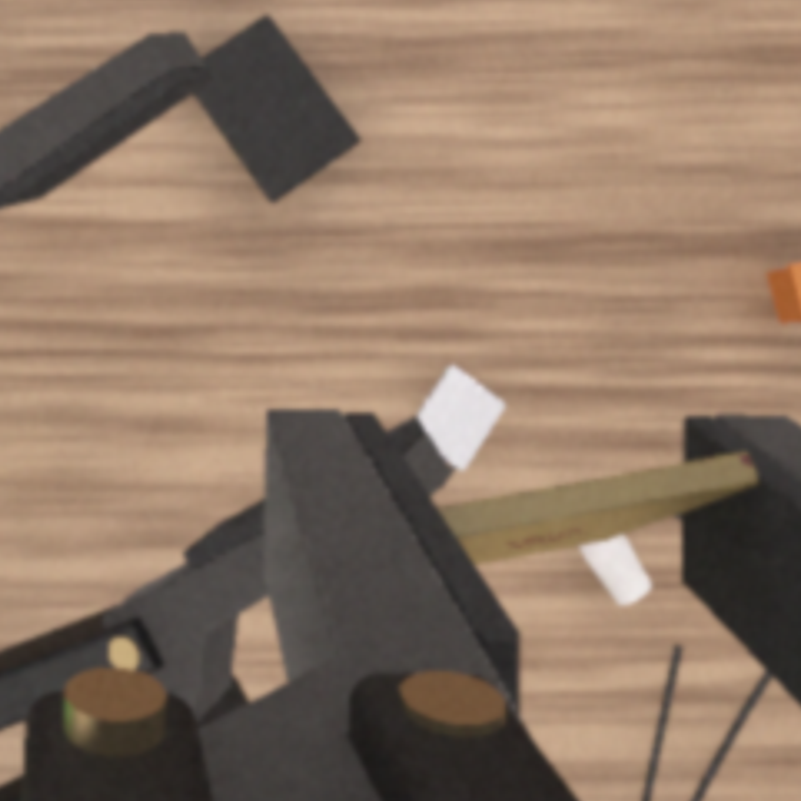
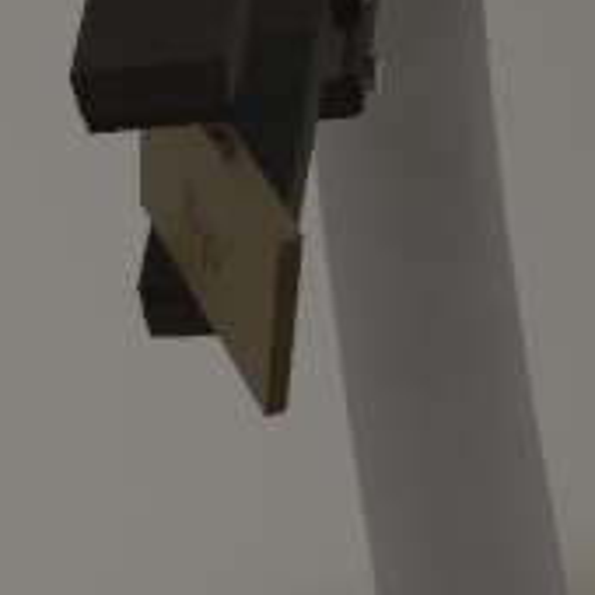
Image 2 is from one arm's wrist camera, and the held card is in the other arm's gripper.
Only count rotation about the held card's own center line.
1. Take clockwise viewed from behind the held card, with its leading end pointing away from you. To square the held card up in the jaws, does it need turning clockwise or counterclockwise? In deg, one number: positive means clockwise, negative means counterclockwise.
9.9
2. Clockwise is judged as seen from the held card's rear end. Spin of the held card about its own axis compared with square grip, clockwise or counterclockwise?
Counterclockwise
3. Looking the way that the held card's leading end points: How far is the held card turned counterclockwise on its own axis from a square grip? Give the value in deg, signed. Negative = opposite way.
9.9
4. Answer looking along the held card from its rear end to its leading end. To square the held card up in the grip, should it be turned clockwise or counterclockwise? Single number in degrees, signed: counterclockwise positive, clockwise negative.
-9.9
